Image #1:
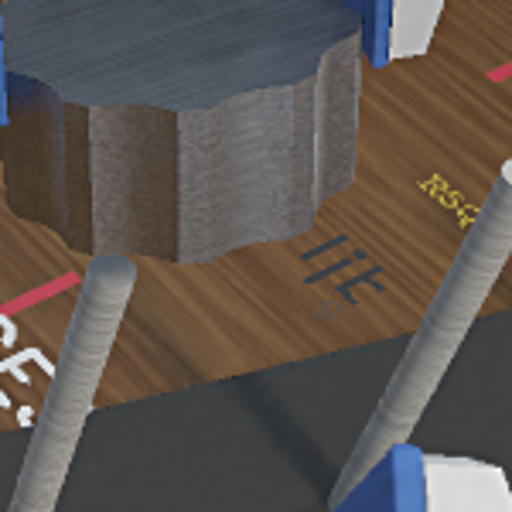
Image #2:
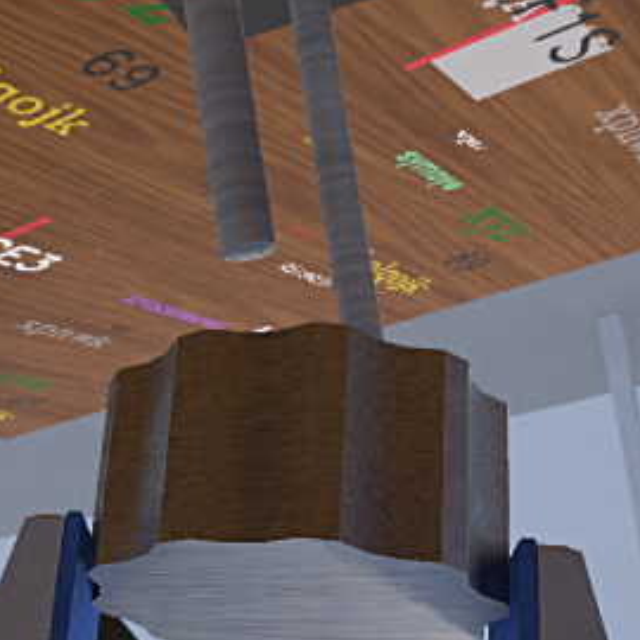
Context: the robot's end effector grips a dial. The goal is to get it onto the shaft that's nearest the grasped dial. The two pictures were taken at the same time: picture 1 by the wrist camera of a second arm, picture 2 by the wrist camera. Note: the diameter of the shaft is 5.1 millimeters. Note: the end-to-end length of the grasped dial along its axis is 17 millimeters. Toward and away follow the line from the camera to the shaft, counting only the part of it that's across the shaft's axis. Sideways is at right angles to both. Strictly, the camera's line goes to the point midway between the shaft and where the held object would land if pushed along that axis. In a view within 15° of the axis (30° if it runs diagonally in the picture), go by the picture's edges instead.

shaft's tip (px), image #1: [112, 270]
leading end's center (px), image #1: [172, 165]
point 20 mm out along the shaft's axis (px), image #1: [158, 137]
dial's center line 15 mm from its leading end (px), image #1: [170, 37]
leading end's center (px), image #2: [302, 420]
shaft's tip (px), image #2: [248, 251]
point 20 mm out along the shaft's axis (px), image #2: [281, 469]
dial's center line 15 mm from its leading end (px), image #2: [292, 583]
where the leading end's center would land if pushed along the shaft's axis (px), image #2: [275, 247]
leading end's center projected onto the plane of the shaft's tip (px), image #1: [135, 269]
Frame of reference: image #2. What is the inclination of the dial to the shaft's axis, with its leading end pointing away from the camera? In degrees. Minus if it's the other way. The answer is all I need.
14
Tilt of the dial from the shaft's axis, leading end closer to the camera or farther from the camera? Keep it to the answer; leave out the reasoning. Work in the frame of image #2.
farther
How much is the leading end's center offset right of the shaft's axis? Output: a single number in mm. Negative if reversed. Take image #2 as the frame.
2.4
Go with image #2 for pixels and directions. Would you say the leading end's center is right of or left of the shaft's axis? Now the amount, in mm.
right, 2.4 mm
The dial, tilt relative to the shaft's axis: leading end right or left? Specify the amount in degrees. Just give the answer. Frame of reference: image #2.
right, 11 degrees
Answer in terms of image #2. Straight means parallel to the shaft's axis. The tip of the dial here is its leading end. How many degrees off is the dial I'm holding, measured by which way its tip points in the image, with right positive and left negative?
11°
